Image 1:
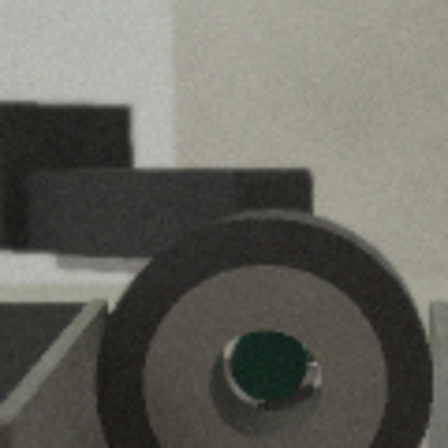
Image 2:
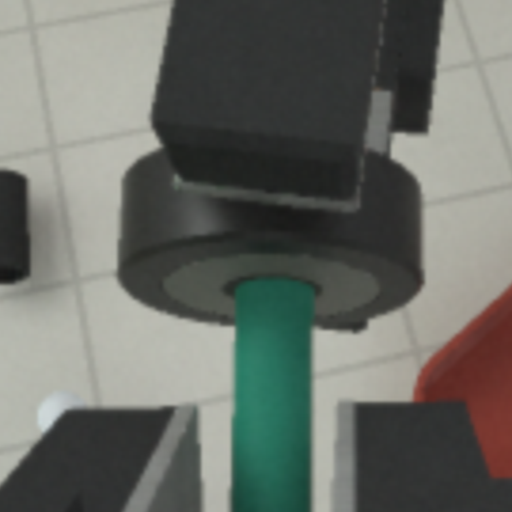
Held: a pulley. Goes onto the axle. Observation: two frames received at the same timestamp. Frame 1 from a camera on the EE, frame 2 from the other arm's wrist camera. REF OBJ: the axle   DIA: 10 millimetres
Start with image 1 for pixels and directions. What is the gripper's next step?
It's lined up and straight, so push it straight on.
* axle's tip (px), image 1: x=268, y=363
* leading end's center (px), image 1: x=274, y=360
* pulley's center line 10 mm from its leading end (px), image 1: x=268, y=379
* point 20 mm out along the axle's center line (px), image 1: x=252, y=404
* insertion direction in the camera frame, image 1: [-0.05, -0.09, 0.99]
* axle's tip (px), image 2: x=274, y=290
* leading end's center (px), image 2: x=272, y=290
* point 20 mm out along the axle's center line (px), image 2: x=277, y=146
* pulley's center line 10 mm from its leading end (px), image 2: x=273, y=217
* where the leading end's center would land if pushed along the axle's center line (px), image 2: x=272, y=292
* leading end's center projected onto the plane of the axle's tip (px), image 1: x=274, y=360
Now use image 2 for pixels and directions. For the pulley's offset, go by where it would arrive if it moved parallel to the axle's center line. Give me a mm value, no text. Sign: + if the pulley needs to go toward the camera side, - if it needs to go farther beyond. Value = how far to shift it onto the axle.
1
